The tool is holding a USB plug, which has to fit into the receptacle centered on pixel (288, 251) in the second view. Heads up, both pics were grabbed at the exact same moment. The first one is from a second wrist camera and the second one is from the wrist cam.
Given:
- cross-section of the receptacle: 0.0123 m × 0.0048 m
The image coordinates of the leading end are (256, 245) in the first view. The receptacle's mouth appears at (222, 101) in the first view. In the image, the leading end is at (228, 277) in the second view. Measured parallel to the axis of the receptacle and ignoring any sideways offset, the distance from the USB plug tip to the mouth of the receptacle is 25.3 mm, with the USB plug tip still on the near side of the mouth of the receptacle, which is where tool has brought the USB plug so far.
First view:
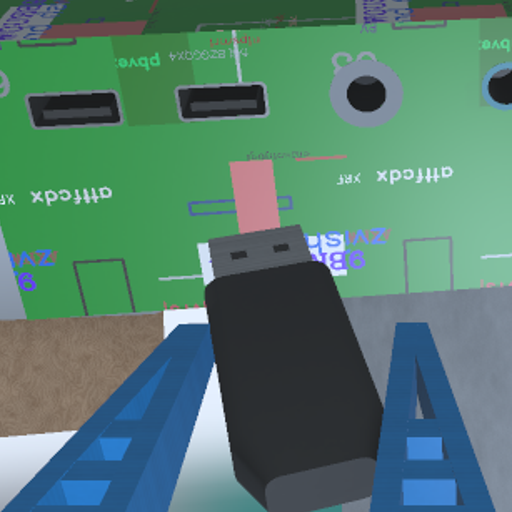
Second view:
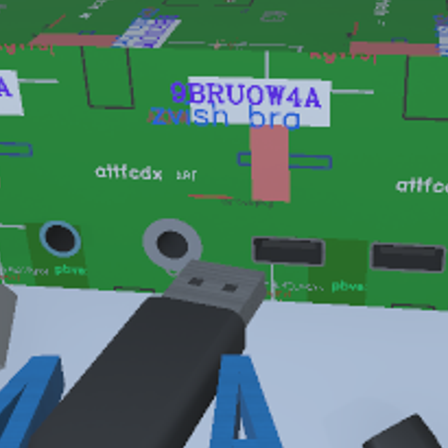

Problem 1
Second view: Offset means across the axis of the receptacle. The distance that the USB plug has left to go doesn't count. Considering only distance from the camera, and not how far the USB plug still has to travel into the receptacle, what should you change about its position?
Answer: Move it farther from the camera

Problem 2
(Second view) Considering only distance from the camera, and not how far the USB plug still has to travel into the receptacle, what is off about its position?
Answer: It is too close to the camera

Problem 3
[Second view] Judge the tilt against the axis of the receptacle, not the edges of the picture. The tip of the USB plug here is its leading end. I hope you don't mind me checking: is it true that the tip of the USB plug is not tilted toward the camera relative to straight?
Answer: No

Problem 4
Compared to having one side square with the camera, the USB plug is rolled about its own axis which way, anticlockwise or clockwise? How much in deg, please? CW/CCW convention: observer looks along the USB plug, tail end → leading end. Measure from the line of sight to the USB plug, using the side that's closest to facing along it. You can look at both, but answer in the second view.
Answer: 32.1° anticlockwise

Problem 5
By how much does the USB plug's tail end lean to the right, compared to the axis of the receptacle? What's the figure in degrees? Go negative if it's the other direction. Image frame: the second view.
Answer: -11.0

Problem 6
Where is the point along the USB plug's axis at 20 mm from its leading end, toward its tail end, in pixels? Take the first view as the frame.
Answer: (279, 328)

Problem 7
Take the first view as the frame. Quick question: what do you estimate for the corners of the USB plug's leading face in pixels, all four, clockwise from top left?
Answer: (207, 238), (300, 223), (303, 252), (212, 267)

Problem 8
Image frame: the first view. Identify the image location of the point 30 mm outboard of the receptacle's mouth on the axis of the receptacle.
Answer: (197, 198)

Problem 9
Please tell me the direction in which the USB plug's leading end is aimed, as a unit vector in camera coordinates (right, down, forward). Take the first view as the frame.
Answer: [-0.31, -0.46, 0.83]

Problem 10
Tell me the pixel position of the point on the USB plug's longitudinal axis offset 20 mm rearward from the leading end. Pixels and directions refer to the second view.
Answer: (171, 357)

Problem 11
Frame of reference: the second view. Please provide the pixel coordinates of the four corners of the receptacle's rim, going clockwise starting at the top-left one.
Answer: (253, 237), (322, 241), (322, 264), (254, 260)

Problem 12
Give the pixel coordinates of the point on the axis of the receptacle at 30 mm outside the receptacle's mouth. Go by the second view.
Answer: (263, 352)

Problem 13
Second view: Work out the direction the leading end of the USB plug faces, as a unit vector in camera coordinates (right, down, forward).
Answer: [0.33, -0.51, 0.79]

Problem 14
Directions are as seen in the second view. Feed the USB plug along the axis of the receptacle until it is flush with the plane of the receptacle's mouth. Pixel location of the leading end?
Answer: (255, 199)

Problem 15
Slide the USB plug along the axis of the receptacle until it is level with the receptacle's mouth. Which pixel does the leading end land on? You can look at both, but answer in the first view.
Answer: (268, 159)

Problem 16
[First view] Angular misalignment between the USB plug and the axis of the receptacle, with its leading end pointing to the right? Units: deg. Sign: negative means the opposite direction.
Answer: -10.9
